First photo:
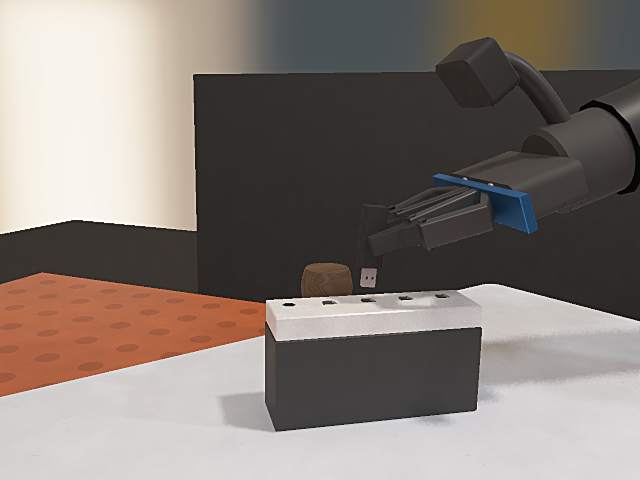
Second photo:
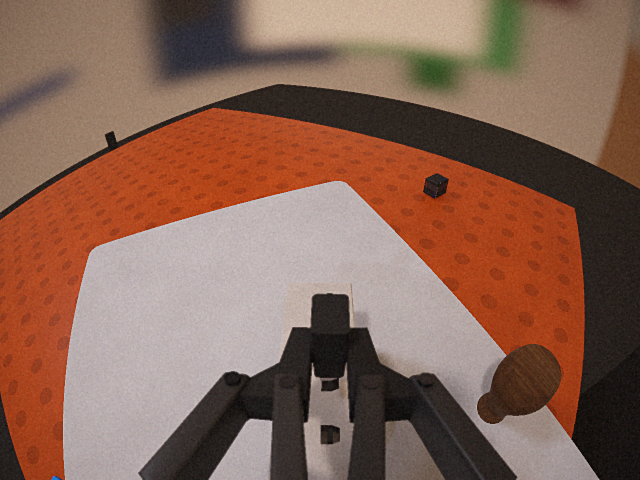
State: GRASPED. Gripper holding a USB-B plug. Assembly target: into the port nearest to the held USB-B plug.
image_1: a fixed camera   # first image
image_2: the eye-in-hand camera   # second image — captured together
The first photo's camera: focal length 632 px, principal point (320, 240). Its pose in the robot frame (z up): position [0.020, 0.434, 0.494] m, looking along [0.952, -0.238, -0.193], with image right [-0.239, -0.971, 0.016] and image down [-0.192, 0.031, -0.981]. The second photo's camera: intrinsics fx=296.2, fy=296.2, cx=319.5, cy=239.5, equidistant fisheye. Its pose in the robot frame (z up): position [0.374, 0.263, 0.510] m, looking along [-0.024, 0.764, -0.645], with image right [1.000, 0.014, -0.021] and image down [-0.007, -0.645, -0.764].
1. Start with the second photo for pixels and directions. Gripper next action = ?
Swing the USB-B plug's upper end 4° further from the camera, pivoting on its lower end. Move the USB-B plug 0.6 mm to the right and 1.1 mm nearer to the camera. Then guide it straight in.
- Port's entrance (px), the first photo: (367, 300)
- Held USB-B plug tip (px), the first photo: (366, 285)
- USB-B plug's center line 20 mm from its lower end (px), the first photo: (370, 253)
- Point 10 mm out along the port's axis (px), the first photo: (368, 284)
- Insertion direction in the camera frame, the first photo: [-0.02, 0.98, 0.19]
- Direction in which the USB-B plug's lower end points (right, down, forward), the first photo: [-0.09, 0.98, 0.17]
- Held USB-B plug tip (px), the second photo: (329, 371)
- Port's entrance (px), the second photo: (330, 382)
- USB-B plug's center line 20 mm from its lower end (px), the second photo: (329, 353)
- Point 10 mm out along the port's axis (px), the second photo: (330, 373)
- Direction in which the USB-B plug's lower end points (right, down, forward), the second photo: [0.02, 0.71, 0.70]
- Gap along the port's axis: 9.4 mm
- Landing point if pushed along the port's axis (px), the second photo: (328, 380)
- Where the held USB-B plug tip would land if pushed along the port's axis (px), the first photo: (366, 300)

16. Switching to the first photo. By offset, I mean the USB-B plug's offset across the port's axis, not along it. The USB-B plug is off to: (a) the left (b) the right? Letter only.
a

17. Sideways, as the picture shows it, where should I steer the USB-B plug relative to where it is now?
Further right

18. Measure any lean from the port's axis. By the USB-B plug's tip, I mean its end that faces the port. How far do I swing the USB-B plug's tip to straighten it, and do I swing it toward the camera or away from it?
2°, away from the camera
